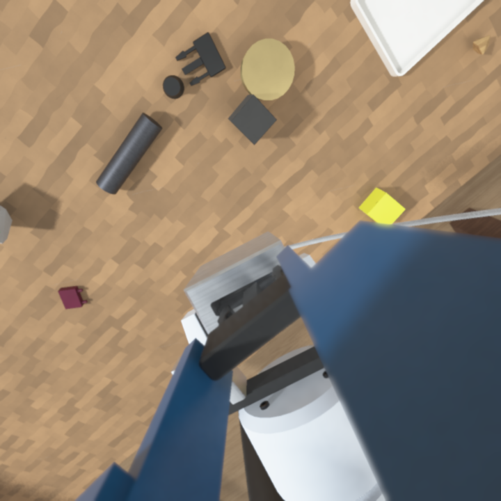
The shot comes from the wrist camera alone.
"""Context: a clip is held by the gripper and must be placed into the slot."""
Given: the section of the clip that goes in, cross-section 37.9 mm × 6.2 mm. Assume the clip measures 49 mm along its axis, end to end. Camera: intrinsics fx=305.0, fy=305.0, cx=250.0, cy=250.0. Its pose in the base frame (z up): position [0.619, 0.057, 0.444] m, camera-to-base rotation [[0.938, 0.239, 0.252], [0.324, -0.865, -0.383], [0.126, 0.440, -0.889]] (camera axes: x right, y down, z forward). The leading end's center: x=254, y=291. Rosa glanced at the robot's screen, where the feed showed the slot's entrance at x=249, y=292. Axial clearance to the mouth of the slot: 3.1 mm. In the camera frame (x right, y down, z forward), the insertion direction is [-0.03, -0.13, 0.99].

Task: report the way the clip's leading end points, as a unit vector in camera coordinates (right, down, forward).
[0.00, -0.14, 0.99]

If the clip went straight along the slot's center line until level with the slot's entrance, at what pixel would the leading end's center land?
x=253, y=290

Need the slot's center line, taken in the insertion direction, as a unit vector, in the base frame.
[0.19, -0.28, -0.94]

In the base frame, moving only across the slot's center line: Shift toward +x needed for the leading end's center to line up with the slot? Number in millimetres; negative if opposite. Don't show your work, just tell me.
-1.7

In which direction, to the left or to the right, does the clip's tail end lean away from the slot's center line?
left

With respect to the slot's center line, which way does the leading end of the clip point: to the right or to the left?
right

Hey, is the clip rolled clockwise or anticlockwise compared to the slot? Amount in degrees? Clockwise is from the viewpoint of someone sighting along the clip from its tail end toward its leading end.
12 degrees anticlockwise

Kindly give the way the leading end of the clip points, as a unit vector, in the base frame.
[0.21, -0.25, -0.94]

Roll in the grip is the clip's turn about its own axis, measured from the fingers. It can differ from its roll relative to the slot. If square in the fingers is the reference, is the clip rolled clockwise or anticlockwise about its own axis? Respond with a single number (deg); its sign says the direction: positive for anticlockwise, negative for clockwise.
-6

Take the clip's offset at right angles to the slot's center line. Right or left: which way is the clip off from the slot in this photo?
It's off to the right.

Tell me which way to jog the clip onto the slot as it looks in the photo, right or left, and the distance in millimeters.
Left, 2.2 millimeters

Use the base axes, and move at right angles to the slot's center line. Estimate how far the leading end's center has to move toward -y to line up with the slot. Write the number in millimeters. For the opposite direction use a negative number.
1.6
